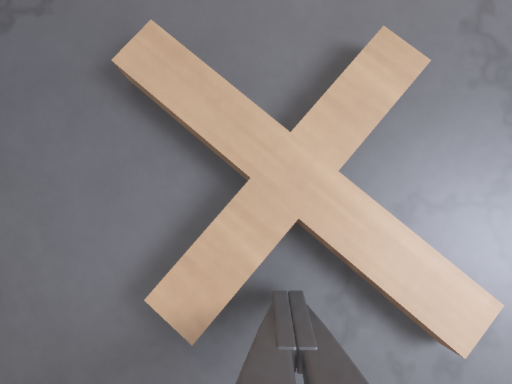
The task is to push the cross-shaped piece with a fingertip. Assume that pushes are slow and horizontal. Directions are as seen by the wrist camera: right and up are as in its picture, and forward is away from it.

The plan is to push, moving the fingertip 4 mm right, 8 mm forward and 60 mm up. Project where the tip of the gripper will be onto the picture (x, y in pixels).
(294, 143)

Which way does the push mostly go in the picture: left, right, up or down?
up

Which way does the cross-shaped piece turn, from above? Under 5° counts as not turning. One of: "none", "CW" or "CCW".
none

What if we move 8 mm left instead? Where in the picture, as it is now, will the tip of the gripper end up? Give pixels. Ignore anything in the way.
(266, 300)

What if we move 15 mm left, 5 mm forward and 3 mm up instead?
(247, 287)
